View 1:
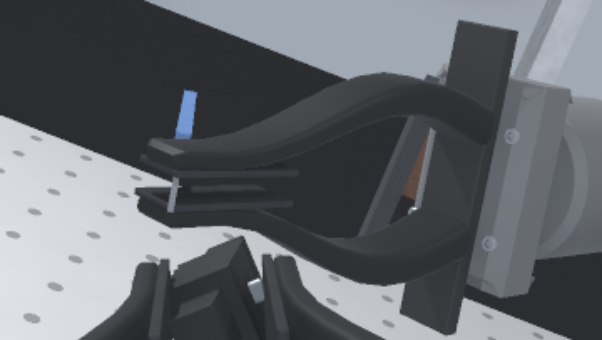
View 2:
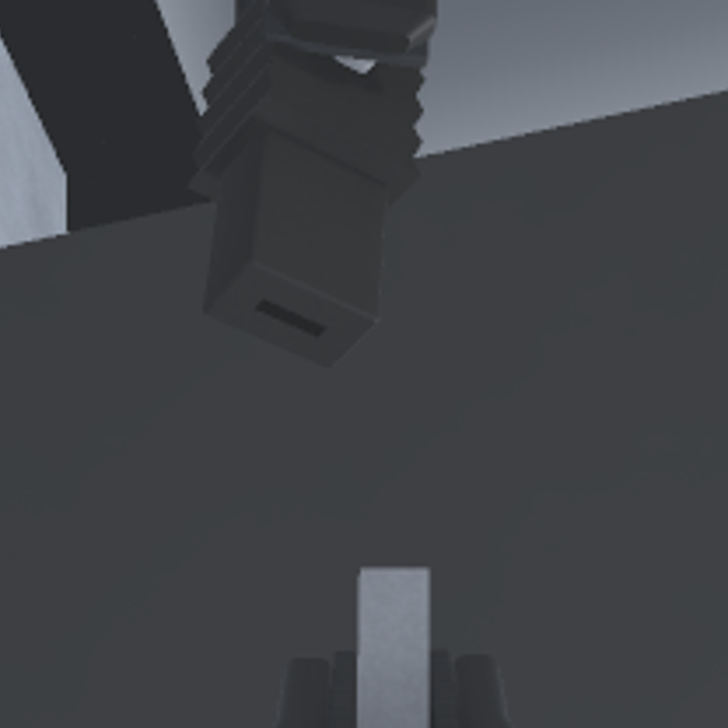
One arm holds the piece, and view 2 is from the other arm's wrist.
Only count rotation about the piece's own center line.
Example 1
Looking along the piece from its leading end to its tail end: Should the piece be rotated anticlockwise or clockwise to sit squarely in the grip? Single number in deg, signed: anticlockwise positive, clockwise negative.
21.1
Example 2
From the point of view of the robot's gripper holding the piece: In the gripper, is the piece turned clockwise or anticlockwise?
anticlockwise
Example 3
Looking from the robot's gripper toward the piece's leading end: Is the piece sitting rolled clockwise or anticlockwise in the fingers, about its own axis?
anticlockwise
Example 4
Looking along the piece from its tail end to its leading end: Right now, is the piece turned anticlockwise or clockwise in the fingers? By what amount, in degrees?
21.1 degrees anticlockwise
